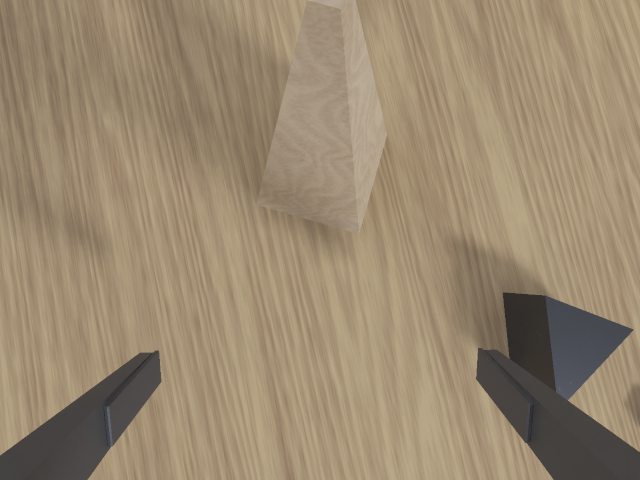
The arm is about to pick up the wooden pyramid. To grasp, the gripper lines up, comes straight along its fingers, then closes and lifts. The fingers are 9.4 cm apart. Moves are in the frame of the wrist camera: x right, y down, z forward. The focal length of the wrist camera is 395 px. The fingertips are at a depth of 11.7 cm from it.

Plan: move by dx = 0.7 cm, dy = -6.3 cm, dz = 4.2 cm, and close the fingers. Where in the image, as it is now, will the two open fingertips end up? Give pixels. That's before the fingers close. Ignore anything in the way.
[221, 177] and [453, 175]

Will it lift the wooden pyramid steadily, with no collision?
Yes.

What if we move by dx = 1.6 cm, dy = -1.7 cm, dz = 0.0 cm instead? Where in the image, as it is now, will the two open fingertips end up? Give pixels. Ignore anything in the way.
[215, 308] and [531, 306]

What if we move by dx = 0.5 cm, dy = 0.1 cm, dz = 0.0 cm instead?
[177, 368] and [493, 365]
